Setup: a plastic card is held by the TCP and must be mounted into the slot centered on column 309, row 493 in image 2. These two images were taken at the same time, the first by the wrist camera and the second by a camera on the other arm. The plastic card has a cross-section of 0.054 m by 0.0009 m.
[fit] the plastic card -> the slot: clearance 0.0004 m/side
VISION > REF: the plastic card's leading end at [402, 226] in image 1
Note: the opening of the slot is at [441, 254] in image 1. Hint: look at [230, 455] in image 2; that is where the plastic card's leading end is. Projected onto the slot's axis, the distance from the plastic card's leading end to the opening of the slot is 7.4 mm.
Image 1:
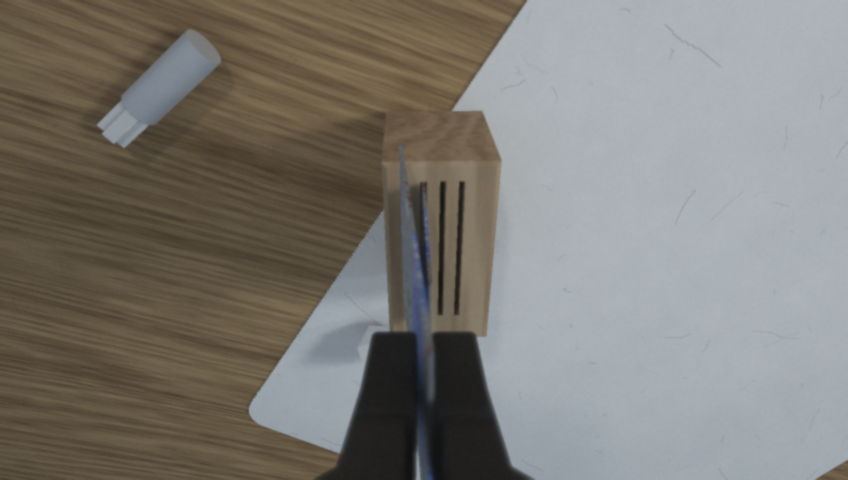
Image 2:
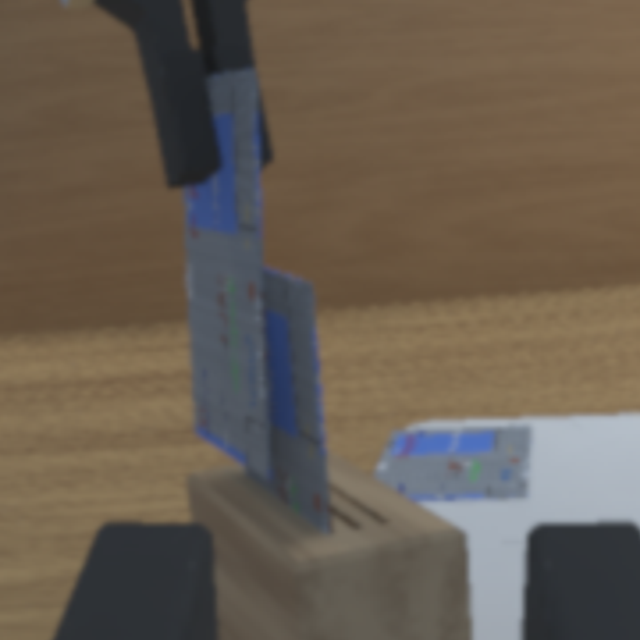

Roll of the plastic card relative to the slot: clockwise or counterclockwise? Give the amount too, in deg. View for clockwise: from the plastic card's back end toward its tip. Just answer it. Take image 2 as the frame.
0°
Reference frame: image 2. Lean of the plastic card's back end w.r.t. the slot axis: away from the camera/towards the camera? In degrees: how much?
3° away
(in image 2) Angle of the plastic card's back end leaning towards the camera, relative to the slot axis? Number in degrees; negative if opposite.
-3
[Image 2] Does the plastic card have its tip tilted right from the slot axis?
no
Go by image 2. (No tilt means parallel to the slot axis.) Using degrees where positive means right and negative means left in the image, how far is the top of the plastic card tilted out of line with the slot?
3°
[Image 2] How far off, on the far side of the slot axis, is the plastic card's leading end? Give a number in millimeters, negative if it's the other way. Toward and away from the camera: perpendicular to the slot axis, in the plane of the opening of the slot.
+11.0
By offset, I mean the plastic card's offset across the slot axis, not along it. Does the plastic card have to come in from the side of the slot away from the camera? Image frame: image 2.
Yes
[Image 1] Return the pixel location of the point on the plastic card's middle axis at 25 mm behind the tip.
[407, 270]
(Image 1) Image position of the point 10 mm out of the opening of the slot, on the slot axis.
[443, 271]
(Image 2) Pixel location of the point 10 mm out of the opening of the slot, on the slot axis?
[306, 451]
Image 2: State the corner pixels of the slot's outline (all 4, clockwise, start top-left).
[265, 465], [272, 464], [362, 526], [354, 528]
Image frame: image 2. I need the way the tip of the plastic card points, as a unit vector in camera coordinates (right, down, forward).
[0.03, 0.99, 0.11]
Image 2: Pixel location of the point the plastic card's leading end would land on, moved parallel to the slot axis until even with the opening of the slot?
[233, 486]
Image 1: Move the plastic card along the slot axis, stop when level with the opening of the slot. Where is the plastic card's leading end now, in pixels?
[403, 214]
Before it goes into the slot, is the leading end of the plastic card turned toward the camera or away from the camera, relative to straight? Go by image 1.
away
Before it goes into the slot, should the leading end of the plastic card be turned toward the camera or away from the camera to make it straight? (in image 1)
toward
